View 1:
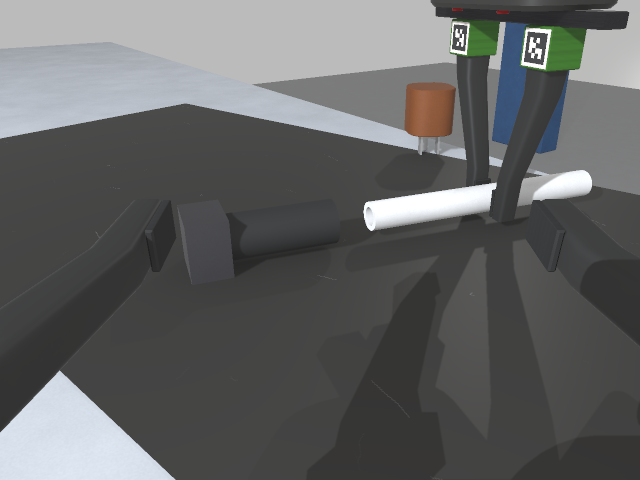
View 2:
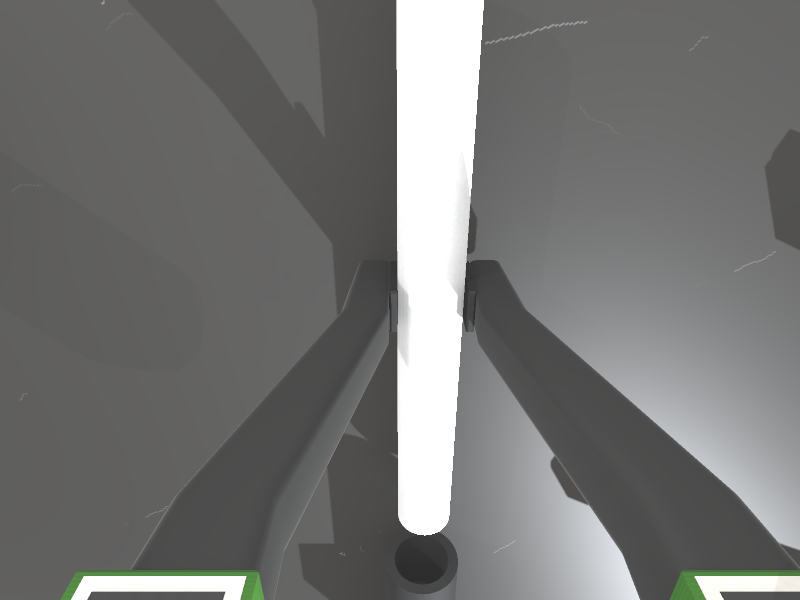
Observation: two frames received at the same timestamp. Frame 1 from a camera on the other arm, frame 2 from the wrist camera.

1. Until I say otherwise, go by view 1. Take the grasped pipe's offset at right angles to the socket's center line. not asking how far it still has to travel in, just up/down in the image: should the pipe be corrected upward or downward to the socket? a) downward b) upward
b

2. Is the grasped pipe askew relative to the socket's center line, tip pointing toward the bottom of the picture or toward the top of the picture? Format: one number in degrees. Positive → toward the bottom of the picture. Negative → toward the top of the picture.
0

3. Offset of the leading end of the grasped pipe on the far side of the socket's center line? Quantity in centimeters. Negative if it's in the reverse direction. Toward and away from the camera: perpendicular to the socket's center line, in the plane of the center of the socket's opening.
0.0

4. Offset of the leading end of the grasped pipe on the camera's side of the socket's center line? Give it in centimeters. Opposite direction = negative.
0.0
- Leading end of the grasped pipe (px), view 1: (369, 216)
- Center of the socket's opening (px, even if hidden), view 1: (332, 220)
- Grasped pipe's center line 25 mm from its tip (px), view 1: (415, 209)
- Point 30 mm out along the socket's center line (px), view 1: (389, 211)
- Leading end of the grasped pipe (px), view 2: (423, 512)
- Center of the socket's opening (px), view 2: (421, 558)
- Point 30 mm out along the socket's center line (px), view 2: (423, 487)
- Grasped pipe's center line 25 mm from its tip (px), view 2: (425, 446)
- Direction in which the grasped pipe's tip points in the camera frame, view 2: [0.00, 0.87, 0.49]
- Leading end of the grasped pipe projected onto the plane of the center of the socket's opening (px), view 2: (422, 557)
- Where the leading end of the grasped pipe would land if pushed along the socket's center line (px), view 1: (332, 222)
